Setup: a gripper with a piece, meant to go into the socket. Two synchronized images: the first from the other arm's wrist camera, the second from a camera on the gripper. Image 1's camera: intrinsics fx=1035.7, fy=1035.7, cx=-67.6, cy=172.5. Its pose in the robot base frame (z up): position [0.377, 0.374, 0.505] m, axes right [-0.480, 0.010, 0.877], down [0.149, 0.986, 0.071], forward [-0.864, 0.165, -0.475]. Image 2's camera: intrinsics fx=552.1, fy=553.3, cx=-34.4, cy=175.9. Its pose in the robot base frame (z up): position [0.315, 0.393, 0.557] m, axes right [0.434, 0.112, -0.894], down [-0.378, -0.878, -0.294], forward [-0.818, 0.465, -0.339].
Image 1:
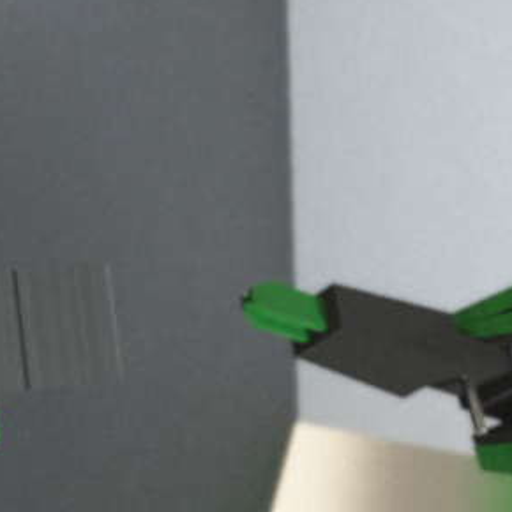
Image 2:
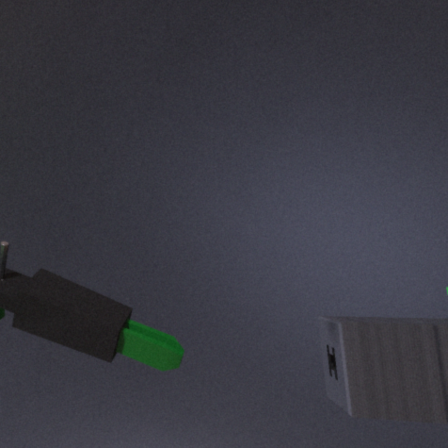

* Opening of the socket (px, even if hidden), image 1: (91, 321)
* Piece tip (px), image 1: (246, 298)
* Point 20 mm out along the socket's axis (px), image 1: (225, 307)
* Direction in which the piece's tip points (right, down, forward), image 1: [-0.91, -0.30, -0.29]
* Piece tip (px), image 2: (181, 359)
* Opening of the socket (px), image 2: (332, 362)
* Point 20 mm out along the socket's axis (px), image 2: (205, 356)
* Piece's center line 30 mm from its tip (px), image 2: (36, 300)
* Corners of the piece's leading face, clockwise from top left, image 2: (184, 350), (181, 361), (178, 367), (182, 357)
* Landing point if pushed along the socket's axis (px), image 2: (331, 366)
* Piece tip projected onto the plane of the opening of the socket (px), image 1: (87, 315)

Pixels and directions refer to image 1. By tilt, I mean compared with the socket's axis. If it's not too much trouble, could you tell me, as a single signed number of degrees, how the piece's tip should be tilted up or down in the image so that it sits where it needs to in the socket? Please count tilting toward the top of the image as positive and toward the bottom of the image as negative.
-20.0°

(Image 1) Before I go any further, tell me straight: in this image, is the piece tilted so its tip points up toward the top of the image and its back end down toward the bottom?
Yes

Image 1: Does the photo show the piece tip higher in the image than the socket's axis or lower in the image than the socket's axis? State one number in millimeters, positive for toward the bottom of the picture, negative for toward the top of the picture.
-1

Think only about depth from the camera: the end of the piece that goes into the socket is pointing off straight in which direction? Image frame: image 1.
Toward the camera

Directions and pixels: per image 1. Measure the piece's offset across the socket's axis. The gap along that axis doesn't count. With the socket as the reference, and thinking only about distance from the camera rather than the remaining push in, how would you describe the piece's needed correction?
Closer to the camera

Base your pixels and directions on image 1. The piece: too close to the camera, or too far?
Too far

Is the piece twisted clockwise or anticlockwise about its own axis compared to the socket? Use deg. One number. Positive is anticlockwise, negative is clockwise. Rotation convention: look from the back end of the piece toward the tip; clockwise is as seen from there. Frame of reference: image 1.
-24.7
